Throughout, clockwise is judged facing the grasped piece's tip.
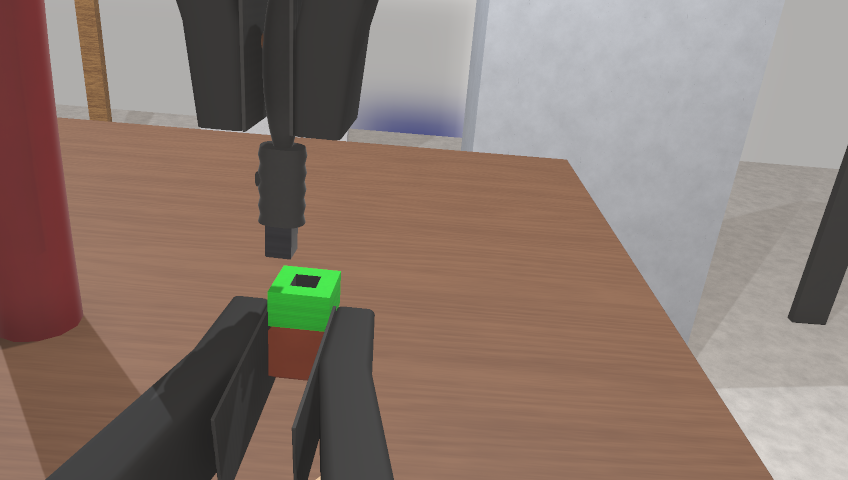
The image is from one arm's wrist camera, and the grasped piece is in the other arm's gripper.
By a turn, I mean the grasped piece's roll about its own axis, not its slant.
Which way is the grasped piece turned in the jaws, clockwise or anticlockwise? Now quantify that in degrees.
0 degrees

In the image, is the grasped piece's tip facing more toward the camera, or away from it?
away
